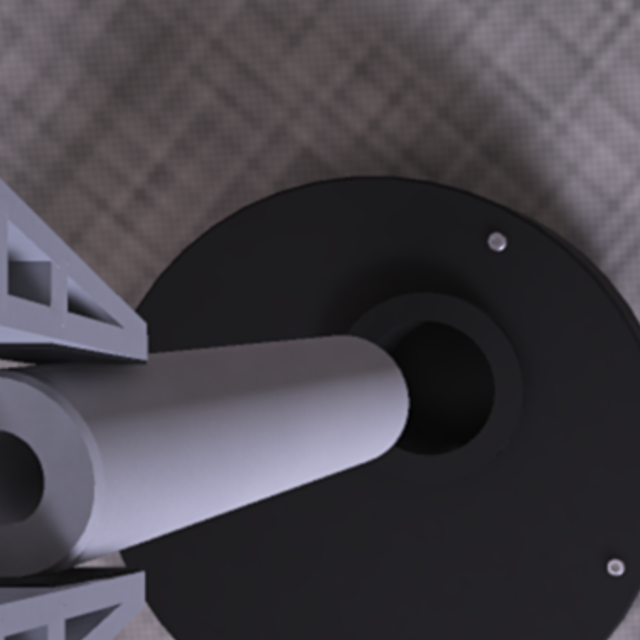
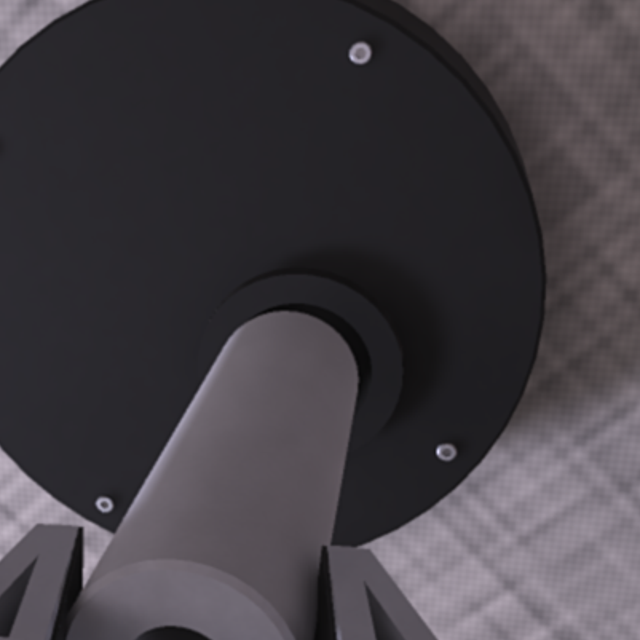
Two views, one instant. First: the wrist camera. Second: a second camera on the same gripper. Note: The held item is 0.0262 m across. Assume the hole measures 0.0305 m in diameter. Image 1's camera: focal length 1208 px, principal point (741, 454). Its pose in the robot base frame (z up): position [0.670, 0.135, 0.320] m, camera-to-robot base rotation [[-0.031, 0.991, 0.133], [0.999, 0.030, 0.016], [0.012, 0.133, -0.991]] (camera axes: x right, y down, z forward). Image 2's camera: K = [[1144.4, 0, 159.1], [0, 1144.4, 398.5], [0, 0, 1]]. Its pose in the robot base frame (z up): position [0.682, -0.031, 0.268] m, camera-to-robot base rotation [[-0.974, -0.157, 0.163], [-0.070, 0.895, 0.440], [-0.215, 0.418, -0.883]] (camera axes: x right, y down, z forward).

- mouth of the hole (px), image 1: (427, 388)
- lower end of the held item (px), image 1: (345, 400)
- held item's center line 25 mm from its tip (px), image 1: (289, 412)
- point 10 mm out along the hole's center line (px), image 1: (416, 392)
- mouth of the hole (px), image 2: (298, 371)
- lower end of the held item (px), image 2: (286, 379)
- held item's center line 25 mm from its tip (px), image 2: (269, 425)
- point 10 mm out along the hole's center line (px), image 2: (293, 391)
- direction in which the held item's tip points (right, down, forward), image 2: [0.21, -0.32, 0.92]
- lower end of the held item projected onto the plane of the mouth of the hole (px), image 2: (301, 327)
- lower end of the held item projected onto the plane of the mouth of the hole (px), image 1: (383, 389)
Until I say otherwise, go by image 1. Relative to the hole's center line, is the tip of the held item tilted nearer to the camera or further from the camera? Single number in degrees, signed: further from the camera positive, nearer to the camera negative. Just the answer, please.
-6
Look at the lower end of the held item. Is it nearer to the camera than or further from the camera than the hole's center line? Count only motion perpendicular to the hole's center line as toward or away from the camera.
further
